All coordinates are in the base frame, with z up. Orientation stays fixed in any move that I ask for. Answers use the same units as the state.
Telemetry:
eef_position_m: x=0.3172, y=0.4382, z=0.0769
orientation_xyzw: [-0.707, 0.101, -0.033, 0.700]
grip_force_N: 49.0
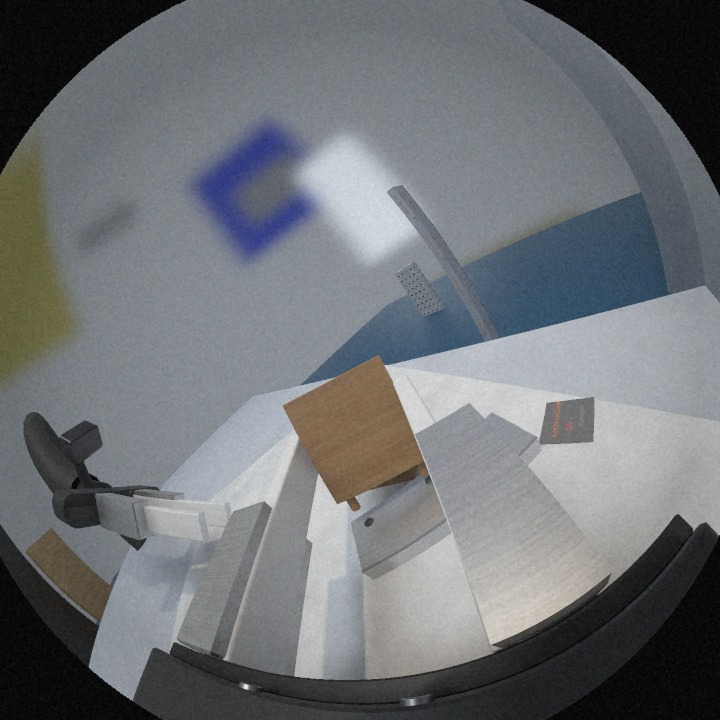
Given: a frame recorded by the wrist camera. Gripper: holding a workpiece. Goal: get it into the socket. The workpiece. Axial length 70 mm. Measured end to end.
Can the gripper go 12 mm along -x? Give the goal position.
x=0.3052, y=0.4382, z=0.0769
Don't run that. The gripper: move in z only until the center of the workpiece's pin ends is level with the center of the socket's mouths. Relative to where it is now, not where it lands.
x=0.0000, y=0.0000, z=-0.0070
